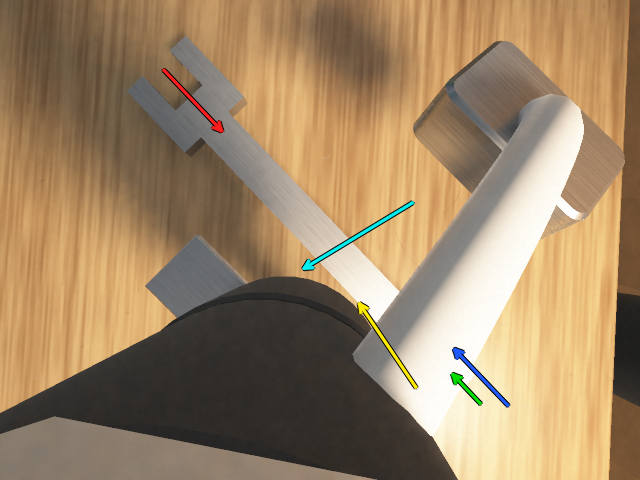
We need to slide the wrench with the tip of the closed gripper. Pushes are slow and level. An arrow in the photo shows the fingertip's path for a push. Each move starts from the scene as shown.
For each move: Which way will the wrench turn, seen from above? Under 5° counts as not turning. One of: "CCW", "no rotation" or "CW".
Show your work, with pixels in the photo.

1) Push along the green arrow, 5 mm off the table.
Center of mass: (295, 209)
Path: (480, 403) to (452, 374)
The line of the push goes through the center of mass.
That leaves almost no lever to turn it.
Answer: no rotation

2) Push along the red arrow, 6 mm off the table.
Center of mass: (295, 209)
Path: (163, 70) to (221, 130)
Looking along the push, its line passes 1 mm left of the center of mass.
That leaves almost no lever to turn it.
Answer: no rotation

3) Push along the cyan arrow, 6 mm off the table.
Center of mass: (295, 209)
Path: (412, 202) to (304, 268)
Looking along the push, its line passes 32 mm left of the center of mass.
Pushing on the left turns it clockwise.
Answer: CW
